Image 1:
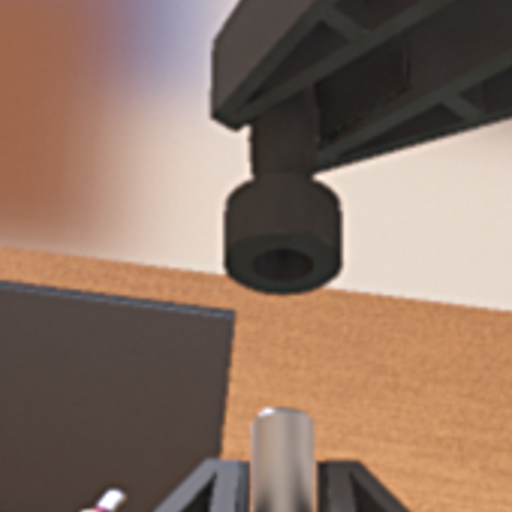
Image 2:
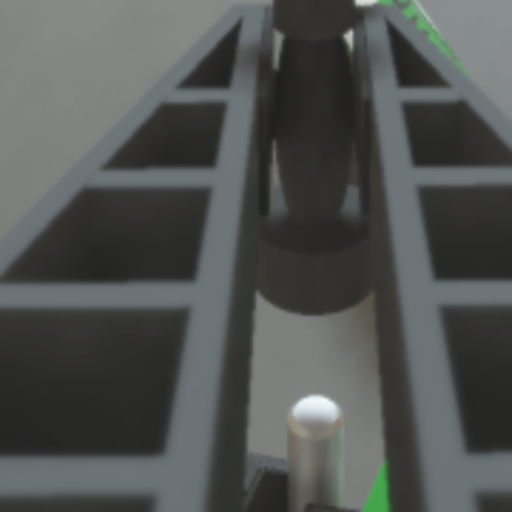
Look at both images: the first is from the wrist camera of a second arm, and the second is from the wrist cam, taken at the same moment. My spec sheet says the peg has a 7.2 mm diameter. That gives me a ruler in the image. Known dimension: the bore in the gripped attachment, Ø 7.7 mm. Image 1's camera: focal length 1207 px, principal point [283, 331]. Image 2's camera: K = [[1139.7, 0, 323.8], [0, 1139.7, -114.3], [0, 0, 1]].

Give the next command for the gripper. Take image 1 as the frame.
It's lined up and straight, so push it straight on.
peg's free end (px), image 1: [283, 417]
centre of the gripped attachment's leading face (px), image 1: [283, 265]
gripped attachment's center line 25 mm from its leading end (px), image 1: [283, 109]
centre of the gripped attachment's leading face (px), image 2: [314, 275]
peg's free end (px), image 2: [315, 412]
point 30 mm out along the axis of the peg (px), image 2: [314, 210]
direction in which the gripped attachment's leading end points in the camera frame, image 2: [0.00, 0.95, 0.32]
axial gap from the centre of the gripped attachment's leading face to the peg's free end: 20.8 mm
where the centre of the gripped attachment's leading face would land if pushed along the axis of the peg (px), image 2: [315, 412]
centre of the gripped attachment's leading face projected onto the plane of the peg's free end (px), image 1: [283, 417]
